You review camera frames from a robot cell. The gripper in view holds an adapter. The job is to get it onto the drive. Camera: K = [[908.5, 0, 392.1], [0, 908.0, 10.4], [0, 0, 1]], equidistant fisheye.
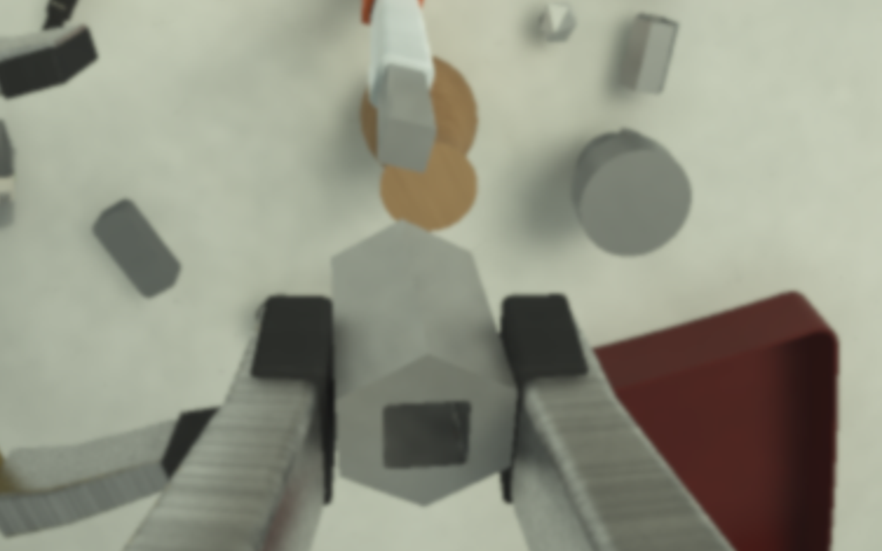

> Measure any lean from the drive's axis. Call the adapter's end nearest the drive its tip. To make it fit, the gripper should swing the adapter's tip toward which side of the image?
Right

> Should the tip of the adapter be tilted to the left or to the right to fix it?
The tip should be tilted to the right.

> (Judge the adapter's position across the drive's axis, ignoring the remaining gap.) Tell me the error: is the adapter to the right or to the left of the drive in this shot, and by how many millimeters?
To the left, 2.7 millimeters

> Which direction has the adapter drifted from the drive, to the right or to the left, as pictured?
It has drifted to the left.

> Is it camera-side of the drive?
No.

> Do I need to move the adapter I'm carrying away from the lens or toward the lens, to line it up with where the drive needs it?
I need to move it toward the lens.

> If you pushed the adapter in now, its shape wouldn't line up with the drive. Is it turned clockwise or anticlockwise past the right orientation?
It's turned anticlockwise past it.

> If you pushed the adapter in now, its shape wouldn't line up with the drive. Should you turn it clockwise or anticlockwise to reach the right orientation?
Turn it clockwise.
